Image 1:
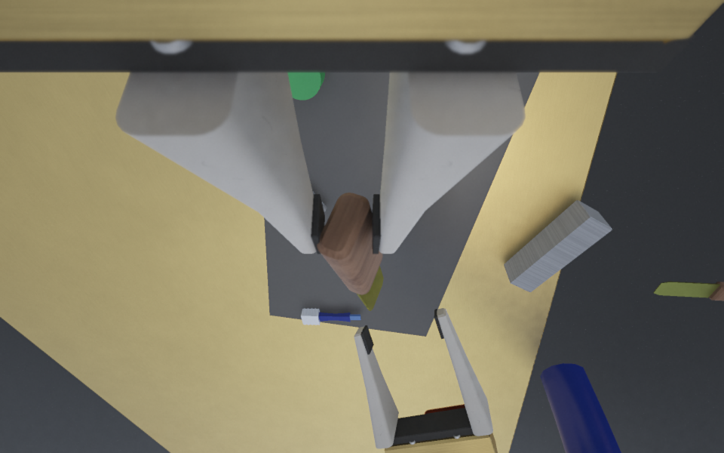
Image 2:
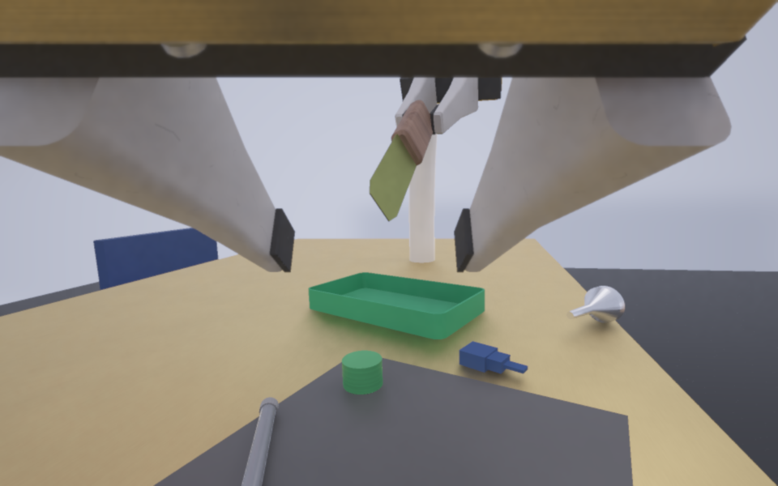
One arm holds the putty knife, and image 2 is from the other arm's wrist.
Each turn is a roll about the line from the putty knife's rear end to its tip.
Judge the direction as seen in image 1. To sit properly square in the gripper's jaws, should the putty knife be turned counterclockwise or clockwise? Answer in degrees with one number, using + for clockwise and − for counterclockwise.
-23

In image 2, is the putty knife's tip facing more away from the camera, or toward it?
Toward

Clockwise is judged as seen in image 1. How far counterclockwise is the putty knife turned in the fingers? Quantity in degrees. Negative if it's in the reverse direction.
-23

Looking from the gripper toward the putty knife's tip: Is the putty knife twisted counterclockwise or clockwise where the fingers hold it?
Clockwise

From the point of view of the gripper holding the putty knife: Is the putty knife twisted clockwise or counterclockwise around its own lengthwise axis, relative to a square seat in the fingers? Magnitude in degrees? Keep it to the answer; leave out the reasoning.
Clockwise, 23 degrees
